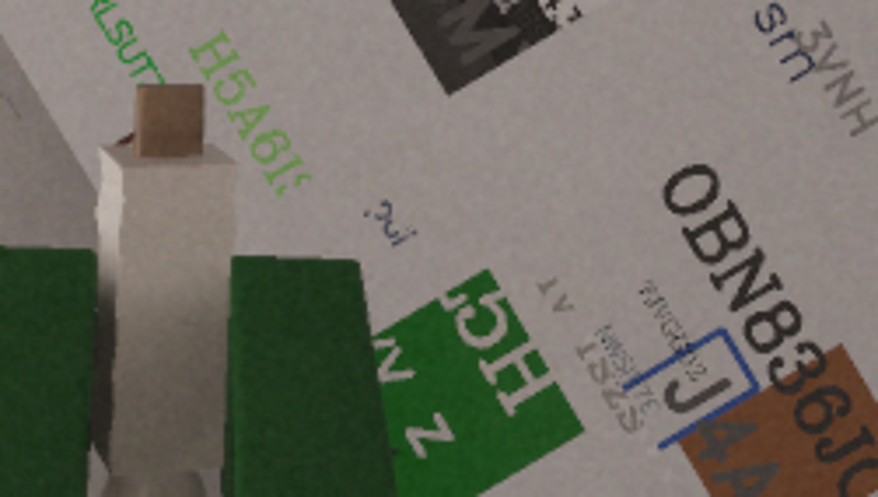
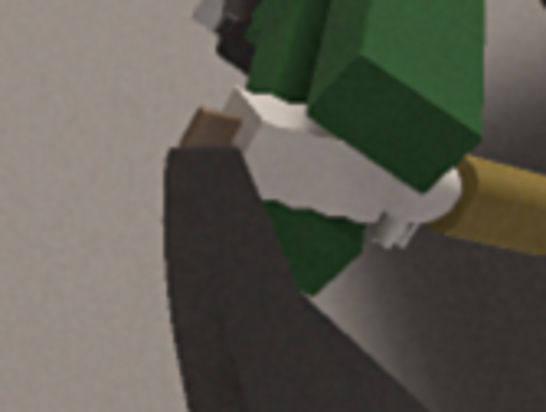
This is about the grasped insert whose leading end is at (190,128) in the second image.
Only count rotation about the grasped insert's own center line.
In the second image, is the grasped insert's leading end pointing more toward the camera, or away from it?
Toward
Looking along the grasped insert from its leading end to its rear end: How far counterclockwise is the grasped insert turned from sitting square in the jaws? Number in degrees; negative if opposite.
+16
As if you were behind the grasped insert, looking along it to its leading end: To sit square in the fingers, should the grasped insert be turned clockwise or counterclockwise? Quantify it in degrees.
Counterclockwise, 16°
